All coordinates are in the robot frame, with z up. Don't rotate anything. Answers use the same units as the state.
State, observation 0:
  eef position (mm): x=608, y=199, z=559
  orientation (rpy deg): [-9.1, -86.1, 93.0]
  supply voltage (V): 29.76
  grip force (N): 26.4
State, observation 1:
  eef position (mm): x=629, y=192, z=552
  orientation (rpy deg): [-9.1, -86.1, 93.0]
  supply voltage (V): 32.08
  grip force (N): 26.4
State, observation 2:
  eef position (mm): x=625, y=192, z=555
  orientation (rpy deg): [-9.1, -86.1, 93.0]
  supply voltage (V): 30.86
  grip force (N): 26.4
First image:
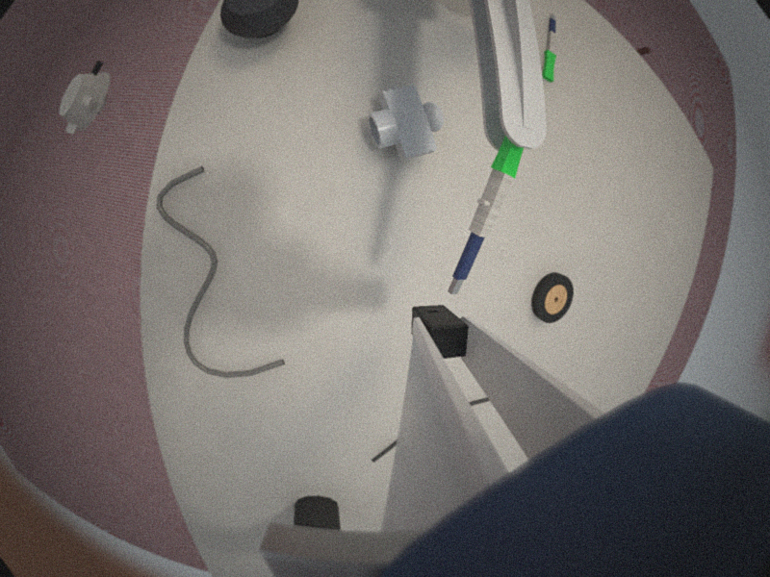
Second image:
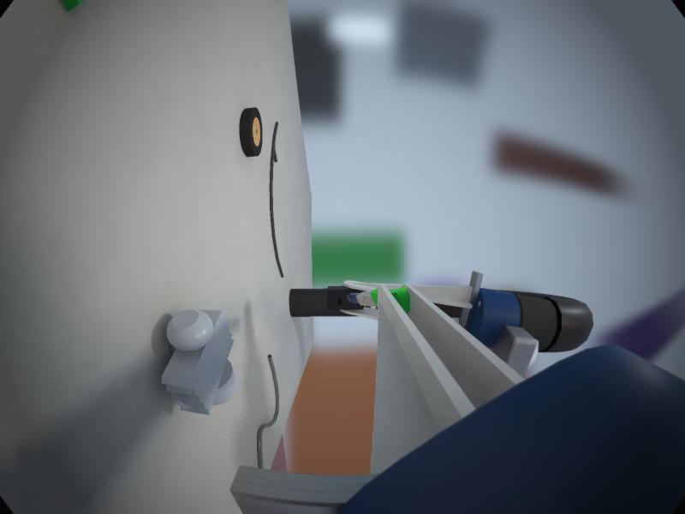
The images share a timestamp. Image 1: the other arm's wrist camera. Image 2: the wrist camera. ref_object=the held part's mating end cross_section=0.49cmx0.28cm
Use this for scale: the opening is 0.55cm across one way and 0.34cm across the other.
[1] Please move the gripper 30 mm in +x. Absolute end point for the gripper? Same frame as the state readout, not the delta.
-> x=655, y=192, z=555
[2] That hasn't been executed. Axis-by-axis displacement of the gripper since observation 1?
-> x=-4, y=0, z=3
